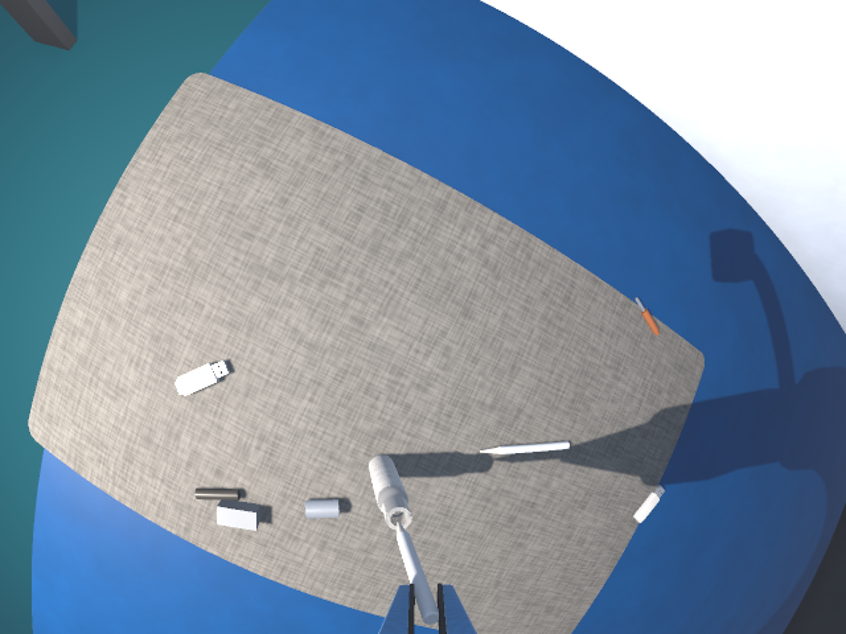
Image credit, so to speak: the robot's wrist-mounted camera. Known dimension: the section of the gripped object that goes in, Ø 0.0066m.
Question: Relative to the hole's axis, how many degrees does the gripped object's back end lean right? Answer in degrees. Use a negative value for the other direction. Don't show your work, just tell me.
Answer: -0.2
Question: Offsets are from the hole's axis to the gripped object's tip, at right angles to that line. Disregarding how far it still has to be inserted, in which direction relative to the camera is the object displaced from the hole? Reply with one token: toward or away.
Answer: toward
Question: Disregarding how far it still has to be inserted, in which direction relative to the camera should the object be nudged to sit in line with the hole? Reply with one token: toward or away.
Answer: away
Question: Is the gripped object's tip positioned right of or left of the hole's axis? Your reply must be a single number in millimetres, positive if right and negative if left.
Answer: -1.0
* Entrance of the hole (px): (398, 518)
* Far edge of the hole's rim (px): (401, 525)
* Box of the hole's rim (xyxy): [390, 511, 407, 526]
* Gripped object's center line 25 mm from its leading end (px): (405, 542)
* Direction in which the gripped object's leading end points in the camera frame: [-0.19, 0.02, 0.98]
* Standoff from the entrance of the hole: 10.0 mm
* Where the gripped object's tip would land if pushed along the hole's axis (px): (396, 515)
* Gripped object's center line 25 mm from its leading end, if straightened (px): (405, 542)
